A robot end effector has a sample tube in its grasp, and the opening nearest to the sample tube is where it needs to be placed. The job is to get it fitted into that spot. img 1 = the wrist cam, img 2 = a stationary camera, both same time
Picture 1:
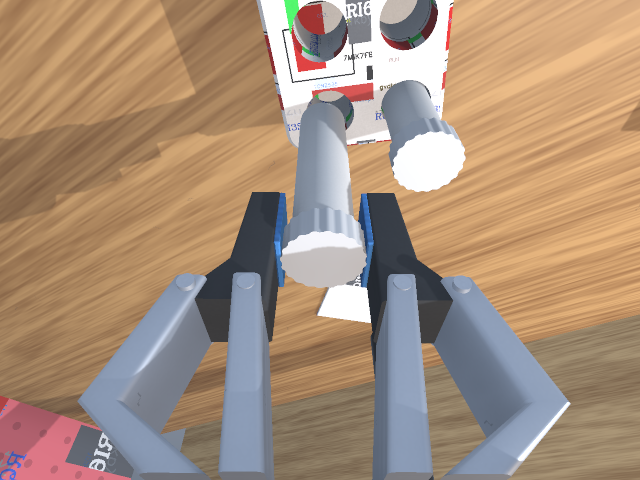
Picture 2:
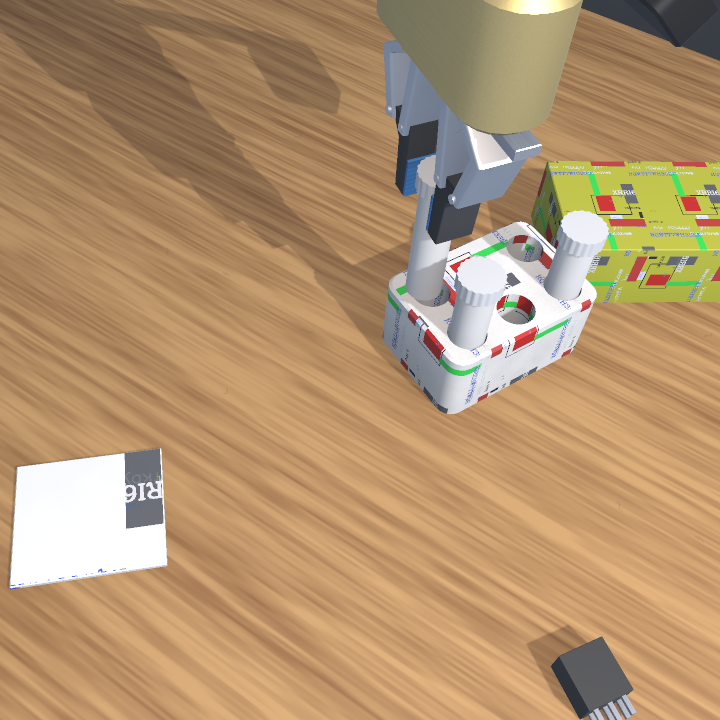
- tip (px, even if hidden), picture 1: [322, 122]
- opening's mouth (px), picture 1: [329, 114]
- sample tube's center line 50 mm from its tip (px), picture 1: [322, 186]
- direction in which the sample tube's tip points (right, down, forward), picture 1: [0.00, -0.69, 0.72]
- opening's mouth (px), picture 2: [431, 291]
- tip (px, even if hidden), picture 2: [423, 287]
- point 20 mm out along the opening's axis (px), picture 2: [435, 268]
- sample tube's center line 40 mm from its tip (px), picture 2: [431, 239]
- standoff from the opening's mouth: 1.3 mm
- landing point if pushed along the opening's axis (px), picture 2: [422, 289]
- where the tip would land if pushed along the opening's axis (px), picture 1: [322, 121]
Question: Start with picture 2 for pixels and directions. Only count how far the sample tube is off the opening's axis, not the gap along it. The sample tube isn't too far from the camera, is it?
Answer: Yes, it is.
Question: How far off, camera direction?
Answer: 0.8 mm too far from the camera.
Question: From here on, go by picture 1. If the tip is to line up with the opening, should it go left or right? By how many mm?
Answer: right, 3.6 mm
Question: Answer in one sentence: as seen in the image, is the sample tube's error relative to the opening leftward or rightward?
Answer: Its error is leftward.
